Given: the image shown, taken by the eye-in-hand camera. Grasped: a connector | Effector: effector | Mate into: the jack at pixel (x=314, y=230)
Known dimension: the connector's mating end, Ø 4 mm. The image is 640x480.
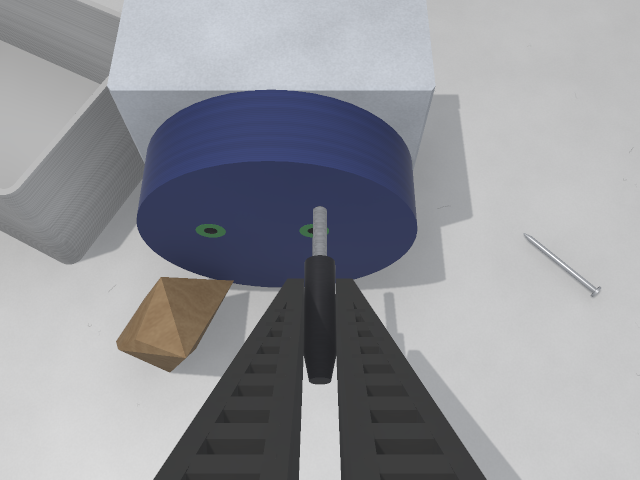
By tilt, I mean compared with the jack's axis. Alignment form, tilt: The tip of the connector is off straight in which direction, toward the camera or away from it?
The tip is off straight by 6° away from the camera.
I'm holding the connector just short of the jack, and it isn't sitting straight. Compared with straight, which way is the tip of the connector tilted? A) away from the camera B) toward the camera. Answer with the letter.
A
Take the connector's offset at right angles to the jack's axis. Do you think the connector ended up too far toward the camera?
Yes
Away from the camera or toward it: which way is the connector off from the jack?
toward
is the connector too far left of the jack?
no
